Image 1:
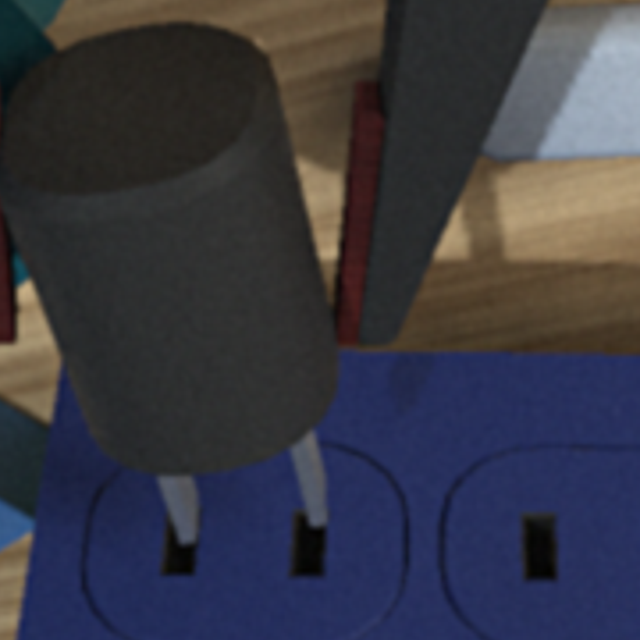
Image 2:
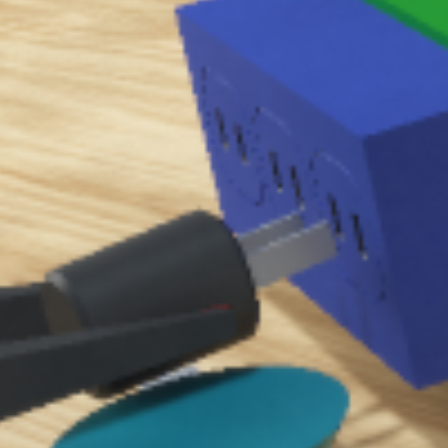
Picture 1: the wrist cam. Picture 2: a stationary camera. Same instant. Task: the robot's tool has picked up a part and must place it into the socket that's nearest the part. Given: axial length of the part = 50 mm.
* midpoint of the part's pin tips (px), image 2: (319, 232)
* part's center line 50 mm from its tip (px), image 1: (128, 105)
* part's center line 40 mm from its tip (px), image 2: (121, 317)

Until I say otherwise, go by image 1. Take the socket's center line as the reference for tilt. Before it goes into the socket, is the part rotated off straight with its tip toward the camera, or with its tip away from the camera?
It's rotated with its tip toward the camera.
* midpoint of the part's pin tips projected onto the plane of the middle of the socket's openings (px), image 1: (257, 541)
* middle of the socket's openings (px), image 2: (347, 226)
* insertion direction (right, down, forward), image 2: [0.92, -0.27, 0.27]
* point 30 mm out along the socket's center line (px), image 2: (190, 276)
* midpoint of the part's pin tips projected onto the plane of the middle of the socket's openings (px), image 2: (344, 224)
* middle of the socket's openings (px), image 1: (244, 541)

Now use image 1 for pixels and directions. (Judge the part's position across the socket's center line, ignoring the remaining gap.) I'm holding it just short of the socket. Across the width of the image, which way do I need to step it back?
To the left.

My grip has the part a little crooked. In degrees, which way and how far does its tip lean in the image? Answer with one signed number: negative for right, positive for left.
-7°

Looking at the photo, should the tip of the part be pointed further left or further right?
It should be pointed further left.
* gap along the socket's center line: 5 mm
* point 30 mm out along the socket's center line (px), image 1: (218, 337)
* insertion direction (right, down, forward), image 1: [0.12, 0.53, 0.84]
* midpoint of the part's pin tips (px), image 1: (254, 511)

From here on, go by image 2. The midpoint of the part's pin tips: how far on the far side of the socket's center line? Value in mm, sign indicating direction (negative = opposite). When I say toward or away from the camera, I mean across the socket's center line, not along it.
1

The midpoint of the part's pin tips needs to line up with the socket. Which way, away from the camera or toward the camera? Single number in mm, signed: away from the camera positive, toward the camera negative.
-1
